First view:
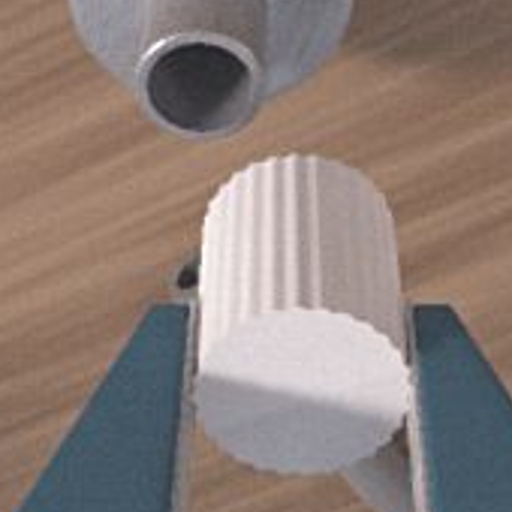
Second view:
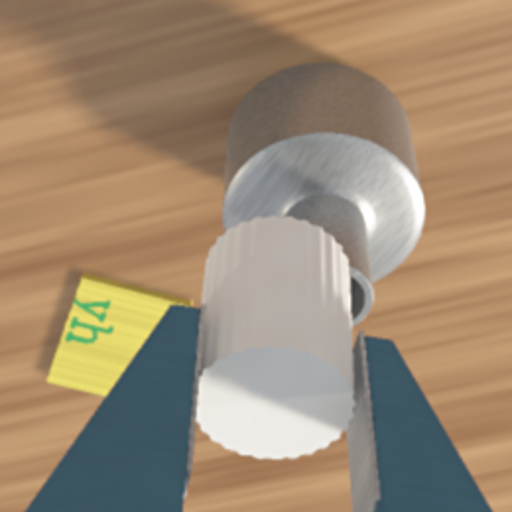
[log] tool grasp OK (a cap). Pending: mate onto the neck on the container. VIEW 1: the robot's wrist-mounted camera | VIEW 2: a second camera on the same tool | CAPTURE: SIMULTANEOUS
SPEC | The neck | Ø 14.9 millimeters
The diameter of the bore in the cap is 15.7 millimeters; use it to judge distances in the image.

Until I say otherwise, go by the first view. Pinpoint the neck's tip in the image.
(200, 88)
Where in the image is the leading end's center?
(298, 232)
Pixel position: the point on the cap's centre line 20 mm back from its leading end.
(301, 363)
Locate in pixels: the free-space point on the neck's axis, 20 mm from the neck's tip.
(188, 203)
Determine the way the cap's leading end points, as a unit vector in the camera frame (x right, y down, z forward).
[-0.01, -0.41, 0.91]
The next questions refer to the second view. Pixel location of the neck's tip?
(327, 299)
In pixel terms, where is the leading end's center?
(276, 270)
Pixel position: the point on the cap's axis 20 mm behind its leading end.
(273, 379)
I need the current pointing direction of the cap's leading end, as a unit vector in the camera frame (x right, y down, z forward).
[0.02, -0.49, 0.87]
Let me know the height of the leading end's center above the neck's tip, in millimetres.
9.7 mm
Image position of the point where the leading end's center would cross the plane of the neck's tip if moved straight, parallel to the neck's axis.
(277, 227)
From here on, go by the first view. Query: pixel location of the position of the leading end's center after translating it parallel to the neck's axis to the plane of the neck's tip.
(298, 176)
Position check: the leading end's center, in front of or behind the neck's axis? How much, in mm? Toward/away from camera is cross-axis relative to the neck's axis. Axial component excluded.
Behind, 11.9 mm
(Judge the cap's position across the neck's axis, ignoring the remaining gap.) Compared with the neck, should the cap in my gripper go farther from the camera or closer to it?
It should go closer to the camera.
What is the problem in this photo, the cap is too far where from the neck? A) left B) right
B
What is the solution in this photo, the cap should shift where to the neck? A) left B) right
A
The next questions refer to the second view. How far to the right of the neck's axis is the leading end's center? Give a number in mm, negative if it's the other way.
-7.7
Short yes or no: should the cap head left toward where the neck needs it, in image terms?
No
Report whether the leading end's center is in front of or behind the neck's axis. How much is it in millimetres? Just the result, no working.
In front, 14.9 mm
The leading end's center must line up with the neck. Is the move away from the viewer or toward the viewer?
Away
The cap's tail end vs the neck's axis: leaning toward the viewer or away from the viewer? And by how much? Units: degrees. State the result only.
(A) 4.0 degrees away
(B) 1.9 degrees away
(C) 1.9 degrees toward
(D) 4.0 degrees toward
B
